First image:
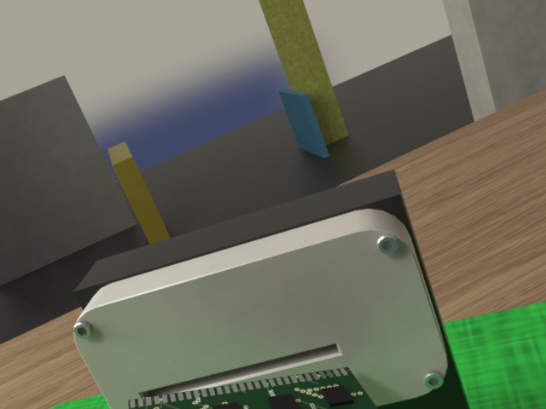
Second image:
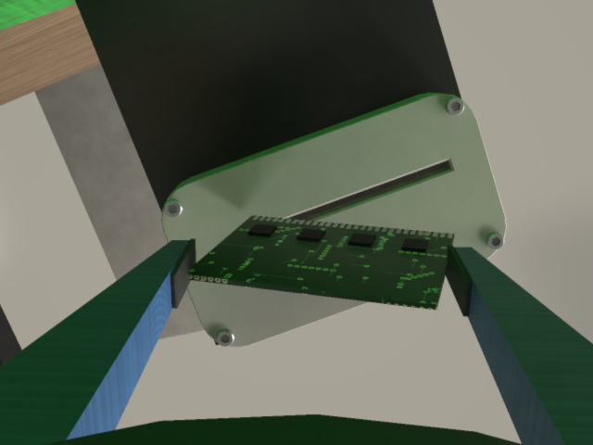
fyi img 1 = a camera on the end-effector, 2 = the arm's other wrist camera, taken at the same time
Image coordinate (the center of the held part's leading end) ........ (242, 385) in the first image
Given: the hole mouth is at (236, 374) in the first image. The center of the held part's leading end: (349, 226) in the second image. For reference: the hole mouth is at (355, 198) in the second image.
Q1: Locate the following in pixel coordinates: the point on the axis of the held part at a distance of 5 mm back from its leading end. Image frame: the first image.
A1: (246, 395)

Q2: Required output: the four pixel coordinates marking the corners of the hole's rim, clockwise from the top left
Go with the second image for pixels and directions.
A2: (260, 228), (448, 160), (451, 169), (263, 237)

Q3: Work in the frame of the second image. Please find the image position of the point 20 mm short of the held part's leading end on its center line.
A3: (332, 250)

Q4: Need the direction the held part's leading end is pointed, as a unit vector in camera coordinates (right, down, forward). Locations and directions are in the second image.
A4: [0.29, -0.31, 0.91]

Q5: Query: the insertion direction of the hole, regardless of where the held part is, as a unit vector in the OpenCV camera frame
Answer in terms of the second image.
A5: [-0.06, -0.21, 0.98]

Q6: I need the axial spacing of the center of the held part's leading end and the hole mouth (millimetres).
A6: 11.8

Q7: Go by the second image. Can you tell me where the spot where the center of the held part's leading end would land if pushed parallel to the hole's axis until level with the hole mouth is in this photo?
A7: (344, 218)

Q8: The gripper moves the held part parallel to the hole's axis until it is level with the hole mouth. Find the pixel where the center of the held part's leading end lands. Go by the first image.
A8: (248, 357)

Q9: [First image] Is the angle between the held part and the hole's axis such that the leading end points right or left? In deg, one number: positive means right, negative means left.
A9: -18

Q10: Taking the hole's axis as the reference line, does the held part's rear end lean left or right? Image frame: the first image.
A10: Right

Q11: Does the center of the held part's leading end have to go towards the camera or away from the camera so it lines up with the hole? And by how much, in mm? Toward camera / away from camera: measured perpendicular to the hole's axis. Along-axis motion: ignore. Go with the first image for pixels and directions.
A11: 6.6 mm away

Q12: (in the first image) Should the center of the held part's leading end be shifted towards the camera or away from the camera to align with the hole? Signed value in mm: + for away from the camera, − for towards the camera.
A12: 6.6

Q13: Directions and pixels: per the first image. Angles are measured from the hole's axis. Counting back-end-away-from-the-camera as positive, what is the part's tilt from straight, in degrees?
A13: -11 degrees

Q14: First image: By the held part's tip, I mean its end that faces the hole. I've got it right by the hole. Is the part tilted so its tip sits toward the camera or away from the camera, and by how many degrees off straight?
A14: Tip away from the camera, 11°

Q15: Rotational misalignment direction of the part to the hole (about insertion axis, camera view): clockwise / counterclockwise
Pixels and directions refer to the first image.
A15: clockwise

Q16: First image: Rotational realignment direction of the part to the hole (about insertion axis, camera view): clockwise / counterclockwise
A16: counterclockwise

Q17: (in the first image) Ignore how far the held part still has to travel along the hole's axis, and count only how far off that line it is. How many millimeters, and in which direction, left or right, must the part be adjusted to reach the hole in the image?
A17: 2.2 mm, left
